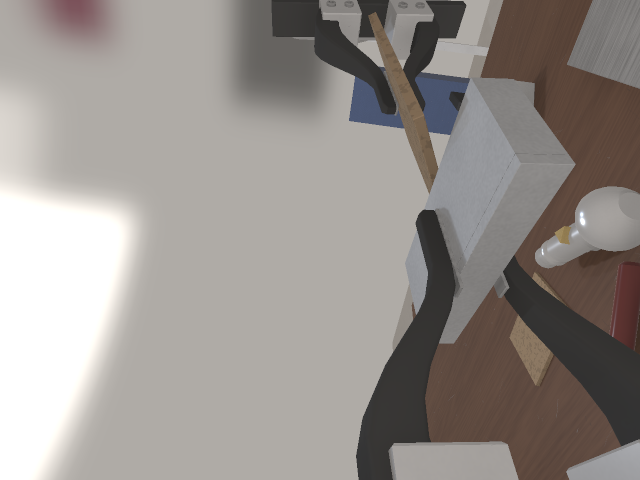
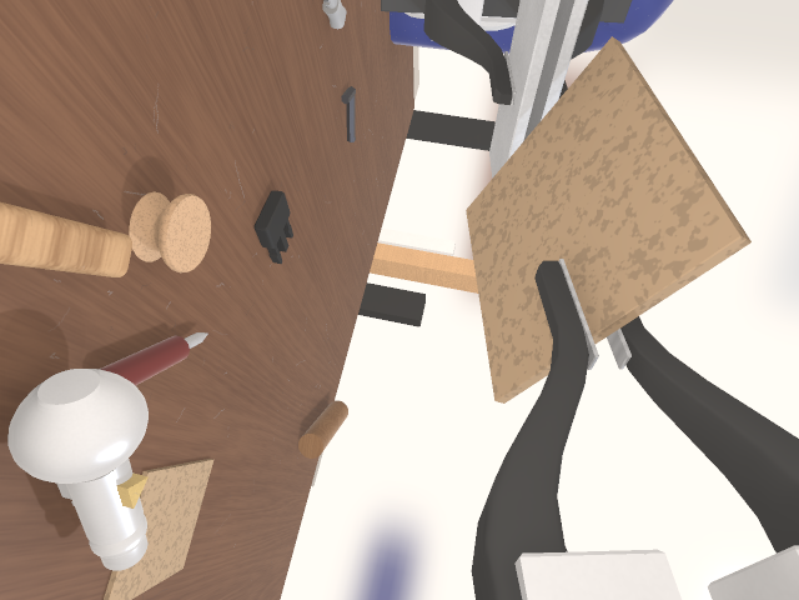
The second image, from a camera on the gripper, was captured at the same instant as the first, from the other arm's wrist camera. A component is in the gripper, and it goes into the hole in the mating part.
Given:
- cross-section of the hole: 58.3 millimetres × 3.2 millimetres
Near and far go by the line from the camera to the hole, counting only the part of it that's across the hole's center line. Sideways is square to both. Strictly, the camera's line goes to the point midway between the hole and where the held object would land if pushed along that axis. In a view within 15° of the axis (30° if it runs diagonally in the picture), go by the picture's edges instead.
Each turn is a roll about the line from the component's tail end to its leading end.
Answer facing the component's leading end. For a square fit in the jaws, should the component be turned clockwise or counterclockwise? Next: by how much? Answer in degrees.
clockwise, 27 degrees
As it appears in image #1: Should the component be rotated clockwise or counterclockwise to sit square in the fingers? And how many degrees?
clockwise, 27 degrees
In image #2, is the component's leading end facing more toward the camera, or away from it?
away
